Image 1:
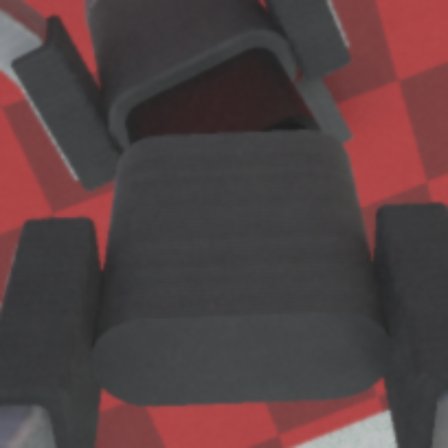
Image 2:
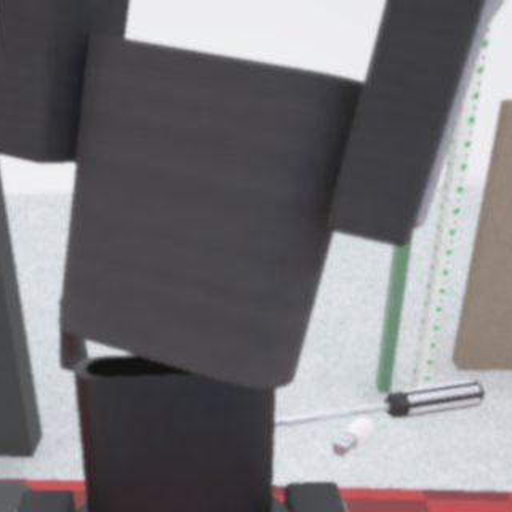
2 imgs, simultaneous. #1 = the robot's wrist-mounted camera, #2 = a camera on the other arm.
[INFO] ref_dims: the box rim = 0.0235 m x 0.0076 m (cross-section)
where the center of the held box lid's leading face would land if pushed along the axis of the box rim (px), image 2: (174,370)
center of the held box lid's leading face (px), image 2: (173,347)
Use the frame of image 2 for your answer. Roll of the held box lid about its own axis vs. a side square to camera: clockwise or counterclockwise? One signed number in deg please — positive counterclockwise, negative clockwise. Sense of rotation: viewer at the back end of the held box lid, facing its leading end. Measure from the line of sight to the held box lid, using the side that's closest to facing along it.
-16.9
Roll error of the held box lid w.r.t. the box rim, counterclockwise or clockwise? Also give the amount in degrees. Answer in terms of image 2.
clockwise, 21.0 degrees
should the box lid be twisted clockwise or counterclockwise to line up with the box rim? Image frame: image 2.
counterclockwise
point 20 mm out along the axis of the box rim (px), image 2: (169,183)
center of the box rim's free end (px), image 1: (234,172)
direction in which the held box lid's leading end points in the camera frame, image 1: [-0.02, -0.53, 0.85]
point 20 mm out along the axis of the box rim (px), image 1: (276,273)
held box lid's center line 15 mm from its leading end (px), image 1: (237,257)
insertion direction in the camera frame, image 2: [0.03, 0.91, 0.41]
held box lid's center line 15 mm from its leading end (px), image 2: (199,211)
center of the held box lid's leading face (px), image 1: (233,172)
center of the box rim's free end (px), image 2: (175,364)
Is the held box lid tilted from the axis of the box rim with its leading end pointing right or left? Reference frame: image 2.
left
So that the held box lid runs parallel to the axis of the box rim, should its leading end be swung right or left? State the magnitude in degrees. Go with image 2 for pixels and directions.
right, 11.7 degrees
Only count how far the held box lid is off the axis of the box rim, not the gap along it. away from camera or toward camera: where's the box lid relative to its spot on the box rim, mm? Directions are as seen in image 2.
toward camera, 2 mm
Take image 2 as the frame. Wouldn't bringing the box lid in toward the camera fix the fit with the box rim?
No
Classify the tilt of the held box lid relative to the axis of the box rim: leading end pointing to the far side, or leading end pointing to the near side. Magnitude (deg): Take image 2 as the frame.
0.0 degrees
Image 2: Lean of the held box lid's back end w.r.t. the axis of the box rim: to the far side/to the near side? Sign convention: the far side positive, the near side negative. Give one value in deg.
0.0
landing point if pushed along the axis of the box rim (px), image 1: (228,160)
